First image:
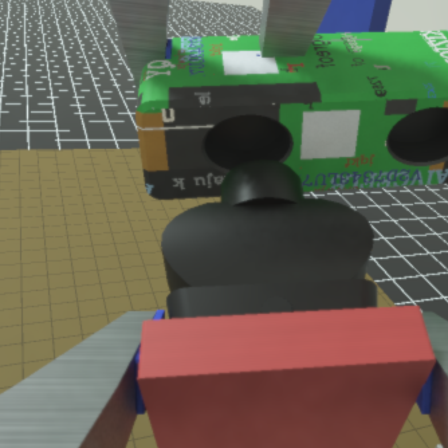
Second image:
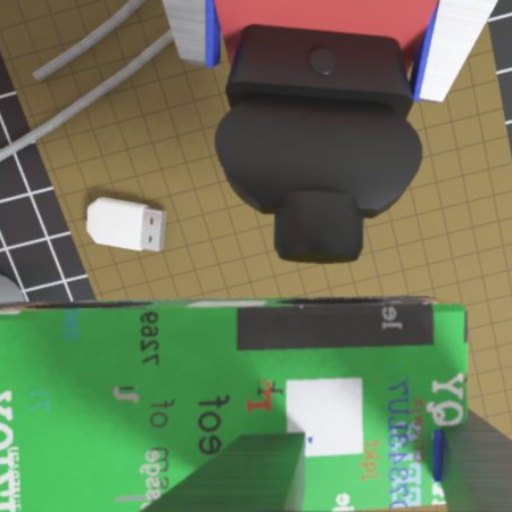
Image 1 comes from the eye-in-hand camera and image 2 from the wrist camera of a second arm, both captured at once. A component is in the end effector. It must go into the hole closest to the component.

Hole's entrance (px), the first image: x=247, y=146
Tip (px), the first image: x=260, y=178
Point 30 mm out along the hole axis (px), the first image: x=256, y=203
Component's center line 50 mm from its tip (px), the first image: x=273, y=316
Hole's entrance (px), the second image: x=330, y=301
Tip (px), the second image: x=318, y=258
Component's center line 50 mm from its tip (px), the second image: x=321, y=95
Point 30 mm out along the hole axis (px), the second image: x=329, y=193
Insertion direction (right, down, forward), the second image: [0.01, 1.00, 0.04]
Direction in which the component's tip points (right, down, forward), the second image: [0.00, 0.99, -0.12]
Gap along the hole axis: 12 mm
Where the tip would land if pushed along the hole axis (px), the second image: x=319, y=300
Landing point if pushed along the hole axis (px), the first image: x=257, y=157
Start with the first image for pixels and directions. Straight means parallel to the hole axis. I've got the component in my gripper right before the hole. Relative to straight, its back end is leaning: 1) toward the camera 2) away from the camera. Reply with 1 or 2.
2
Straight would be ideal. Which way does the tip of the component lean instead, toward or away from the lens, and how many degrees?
Toward the lens, 9°
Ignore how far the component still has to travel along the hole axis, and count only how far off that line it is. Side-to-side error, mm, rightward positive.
2 mm
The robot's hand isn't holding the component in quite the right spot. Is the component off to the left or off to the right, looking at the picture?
It's off to the right.
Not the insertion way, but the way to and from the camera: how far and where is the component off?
5 mm too far from the camera
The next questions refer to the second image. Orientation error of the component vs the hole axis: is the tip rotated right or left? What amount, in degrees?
Left, 1°
